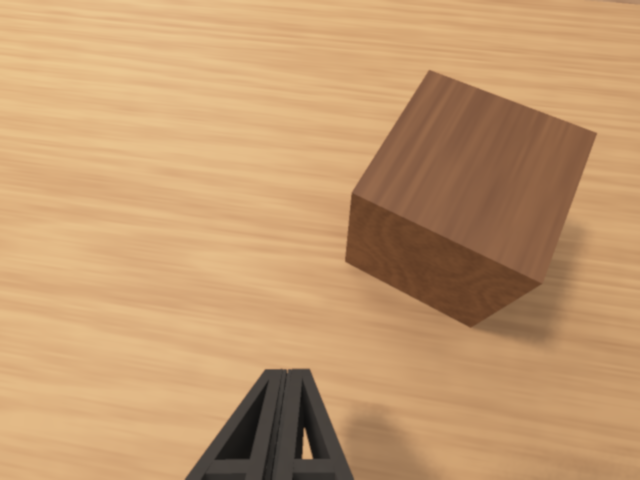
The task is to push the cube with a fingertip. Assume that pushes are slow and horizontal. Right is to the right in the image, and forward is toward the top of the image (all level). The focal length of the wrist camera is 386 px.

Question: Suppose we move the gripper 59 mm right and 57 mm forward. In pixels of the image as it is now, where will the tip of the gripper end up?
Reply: (490, 190)

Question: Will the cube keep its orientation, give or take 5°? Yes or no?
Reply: No
